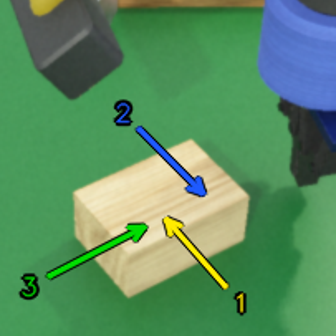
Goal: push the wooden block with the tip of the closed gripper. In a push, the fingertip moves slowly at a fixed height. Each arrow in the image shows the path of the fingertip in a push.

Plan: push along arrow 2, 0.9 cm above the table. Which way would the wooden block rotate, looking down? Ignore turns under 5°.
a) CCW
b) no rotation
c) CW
c
